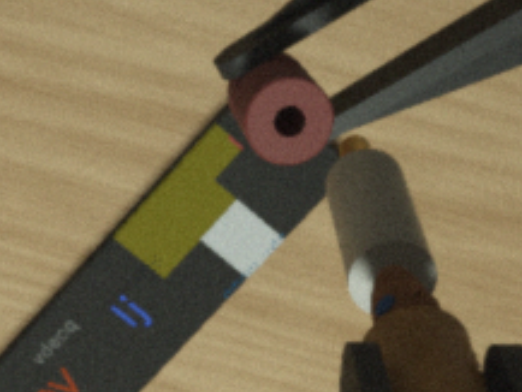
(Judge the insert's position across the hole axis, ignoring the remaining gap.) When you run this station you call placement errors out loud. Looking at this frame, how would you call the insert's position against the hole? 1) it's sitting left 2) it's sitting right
2
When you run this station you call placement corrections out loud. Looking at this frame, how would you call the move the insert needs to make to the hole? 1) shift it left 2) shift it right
1
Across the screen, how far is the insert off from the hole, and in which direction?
7 mm to the right
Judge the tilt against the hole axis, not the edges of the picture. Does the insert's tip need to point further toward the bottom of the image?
Yes
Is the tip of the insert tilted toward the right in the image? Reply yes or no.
yes
